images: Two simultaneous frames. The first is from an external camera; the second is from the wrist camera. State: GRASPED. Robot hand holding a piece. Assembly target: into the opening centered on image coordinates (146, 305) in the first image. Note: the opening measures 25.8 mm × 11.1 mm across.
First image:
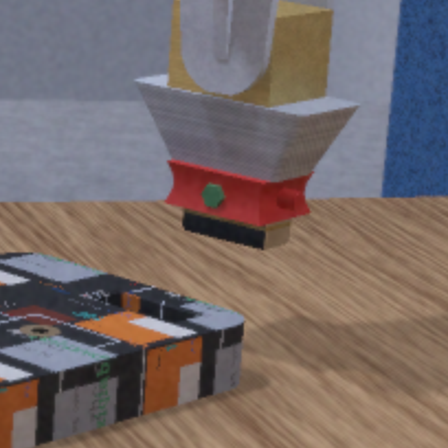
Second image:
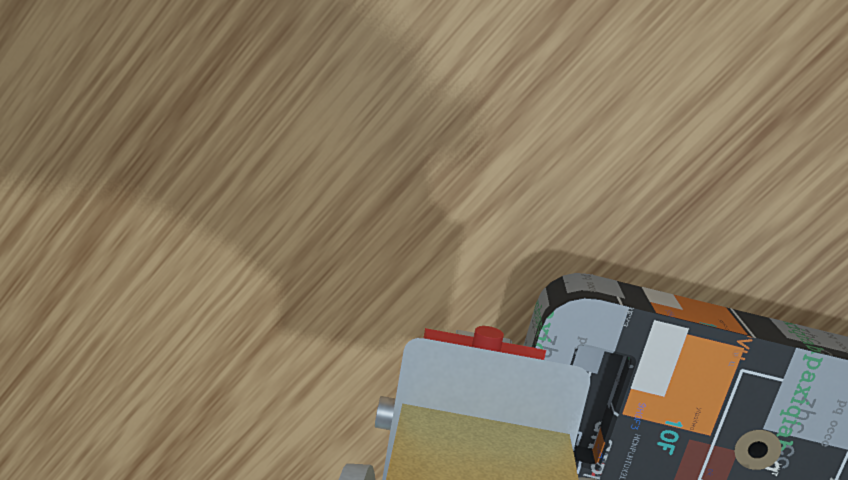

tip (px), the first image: [234, 237]
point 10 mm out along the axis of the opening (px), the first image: [149, 264]
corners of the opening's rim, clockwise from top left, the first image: [90, 296], [121, 289], [203, 314], [172, 322]
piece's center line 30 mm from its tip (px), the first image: [244, 114]
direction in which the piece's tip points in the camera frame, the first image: [-0.07, 0.95, 0.29]
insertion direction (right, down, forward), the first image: [-0.07, 0.95, 0.29]
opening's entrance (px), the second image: [588, 408]
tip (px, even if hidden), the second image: [472, 391]
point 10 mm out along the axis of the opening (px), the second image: [594, 433]
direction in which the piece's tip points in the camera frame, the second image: [0.08, -0.29, 0.96]
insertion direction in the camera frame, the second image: [0.08, -0.29, 0.96]
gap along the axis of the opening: 14.0 mm
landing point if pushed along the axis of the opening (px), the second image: [473, 359]
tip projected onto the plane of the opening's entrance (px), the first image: [230, 293]

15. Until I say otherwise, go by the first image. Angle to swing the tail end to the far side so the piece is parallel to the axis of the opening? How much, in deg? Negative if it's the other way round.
0

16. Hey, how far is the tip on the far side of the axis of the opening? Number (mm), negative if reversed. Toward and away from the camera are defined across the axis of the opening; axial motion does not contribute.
16.7

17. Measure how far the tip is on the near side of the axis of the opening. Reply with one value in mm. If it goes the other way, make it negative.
-16.7

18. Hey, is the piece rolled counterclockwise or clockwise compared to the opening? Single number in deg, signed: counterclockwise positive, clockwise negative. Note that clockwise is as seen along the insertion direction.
4

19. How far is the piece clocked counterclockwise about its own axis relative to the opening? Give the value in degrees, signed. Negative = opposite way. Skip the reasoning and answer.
4

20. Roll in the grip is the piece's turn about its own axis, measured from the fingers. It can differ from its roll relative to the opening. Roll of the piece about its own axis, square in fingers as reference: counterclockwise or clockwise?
clockwise
